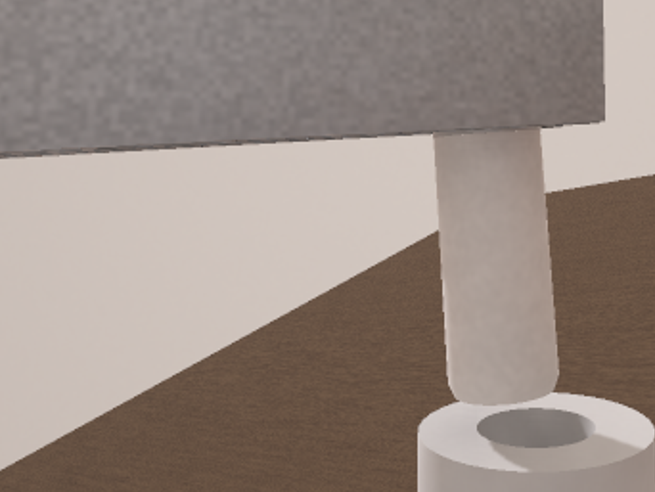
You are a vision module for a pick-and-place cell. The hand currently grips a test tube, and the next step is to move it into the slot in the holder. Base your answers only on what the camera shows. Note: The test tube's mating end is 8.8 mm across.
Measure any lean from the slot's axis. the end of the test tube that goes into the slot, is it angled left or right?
right
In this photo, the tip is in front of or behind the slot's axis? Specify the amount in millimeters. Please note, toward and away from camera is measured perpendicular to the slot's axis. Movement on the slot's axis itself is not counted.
in front, 0.4 mm
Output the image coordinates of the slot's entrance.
(536, 426)
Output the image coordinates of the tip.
(504, 390)
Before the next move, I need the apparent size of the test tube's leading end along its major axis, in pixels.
100 px
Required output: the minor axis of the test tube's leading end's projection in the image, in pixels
26 px
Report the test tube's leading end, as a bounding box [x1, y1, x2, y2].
[454, 377, 554, 405]
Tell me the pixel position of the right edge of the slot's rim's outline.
(595, 426)
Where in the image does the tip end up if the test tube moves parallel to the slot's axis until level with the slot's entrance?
(504, 428)
